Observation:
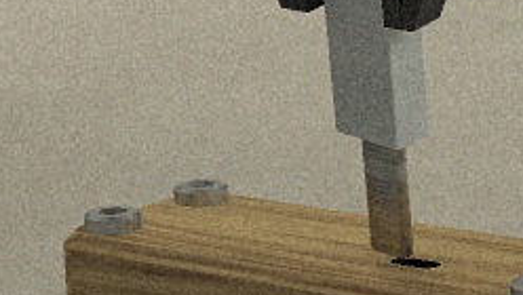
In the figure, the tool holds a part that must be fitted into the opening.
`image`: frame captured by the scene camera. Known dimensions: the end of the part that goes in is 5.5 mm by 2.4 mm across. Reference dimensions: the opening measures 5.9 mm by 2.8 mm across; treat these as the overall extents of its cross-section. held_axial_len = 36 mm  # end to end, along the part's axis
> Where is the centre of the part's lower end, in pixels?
(392, 250)

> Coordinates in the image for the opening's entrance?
(415, 262)

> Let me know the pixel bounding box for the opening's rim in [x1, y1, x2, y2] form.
[390, 257, 440, 268]

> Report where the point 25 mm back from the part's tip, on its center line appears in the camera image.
(373, 28)

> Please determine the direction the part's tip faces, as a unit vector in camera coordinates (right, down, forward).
[0.05, 0.91, 0.40]

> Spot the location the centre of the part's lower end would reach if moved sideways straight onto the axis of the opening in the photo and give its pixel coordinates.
(415, 251)

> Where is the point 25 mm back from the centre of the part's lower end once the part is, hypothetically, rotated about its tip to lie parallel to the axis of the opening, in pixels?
(384, 17)

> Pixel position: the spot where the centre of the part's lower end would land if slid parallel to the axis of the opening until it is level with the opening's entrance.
(392, 261)

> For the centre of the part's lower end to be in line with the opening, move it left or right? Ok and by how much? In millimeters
Right, 2.4 mm

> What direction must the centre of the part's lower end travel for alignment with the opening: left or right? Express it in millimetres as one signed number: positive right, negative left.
2.4

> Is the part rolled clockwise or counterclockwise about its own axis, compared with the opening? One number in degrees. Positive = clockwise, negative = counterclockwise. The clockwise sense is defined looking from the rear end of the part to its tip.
9

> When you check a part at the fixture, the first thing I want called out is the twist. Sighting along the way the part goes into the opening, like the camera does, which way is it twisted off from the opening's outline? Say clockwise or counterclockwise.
clockwise

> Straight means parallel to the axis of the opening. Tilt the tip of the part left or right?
Left

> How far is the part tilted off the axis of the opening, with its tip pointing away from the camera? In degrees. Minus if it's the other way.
10

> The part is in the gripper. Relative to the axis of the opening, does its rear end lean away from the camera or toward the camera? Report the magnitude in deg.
Toward, 10 degrees
